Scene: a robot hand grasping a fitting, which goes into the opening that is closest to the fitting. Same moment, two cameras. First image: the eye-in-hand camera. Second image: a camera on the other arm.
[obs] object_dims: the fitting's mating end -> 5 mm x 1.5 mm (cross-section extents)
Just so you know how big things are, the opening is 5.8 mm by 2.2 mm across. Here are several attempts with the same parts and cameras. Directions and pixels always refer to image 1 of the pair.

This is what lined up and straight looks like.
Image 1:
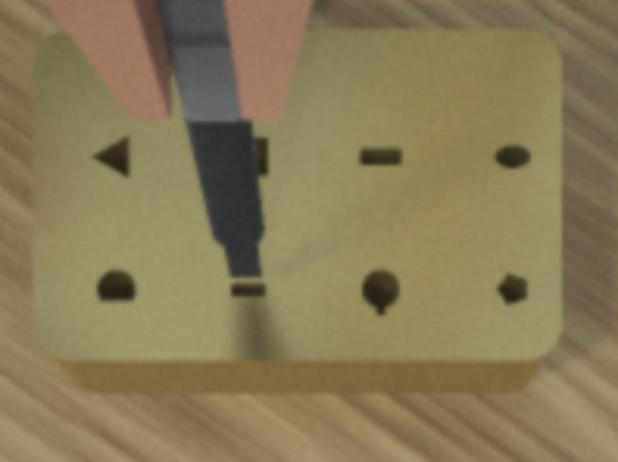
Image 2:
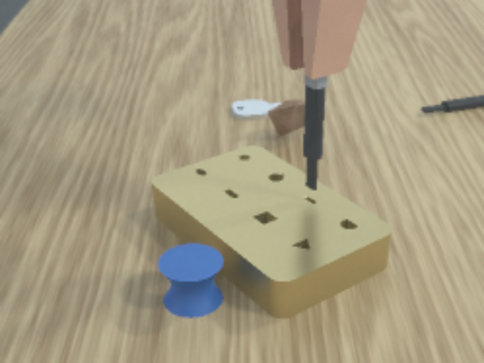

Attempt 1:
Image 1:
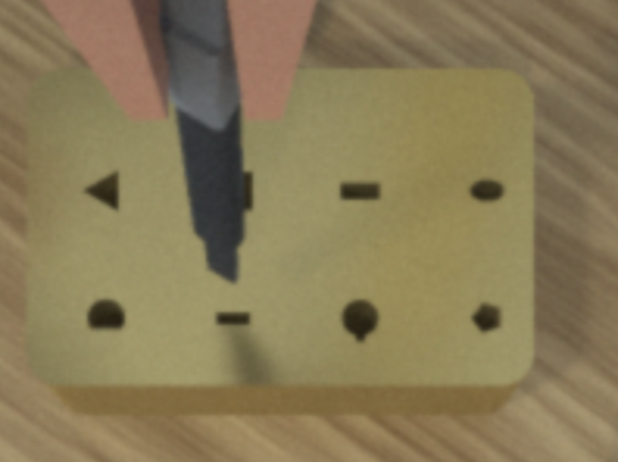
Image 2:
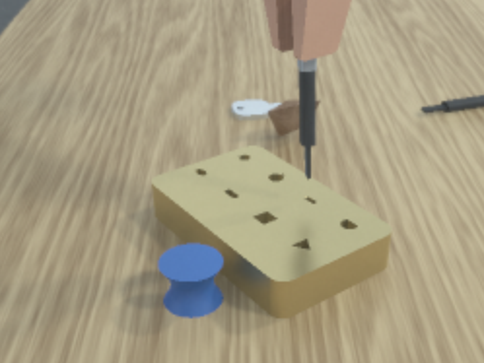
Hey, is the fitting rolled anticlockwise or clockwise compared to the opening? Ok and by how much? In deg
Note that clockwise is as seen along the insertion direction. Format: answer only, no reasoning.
clockwise, 29°
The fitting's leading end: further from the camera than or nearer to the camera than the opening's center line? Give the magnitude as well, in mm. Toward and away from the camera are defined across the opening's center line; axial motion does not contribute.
further, 2.3 mm
